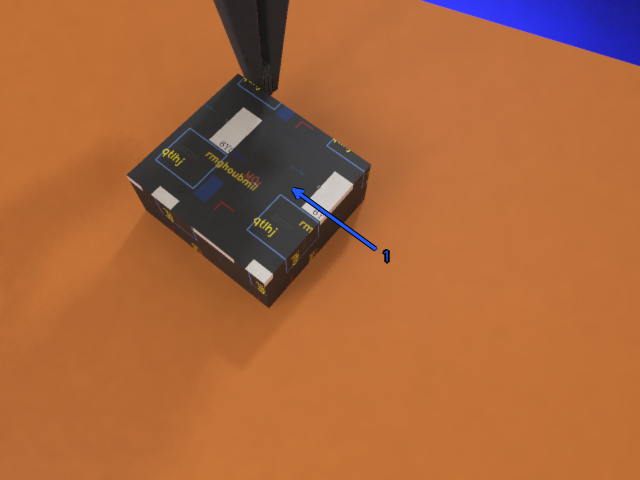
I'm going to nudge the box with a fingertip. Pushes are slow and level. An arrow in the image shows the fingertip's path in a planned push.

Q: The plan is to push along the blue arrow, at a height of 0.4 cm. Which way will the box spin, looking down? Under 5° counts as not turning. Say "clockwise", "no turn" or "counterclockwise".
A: counterclockwise
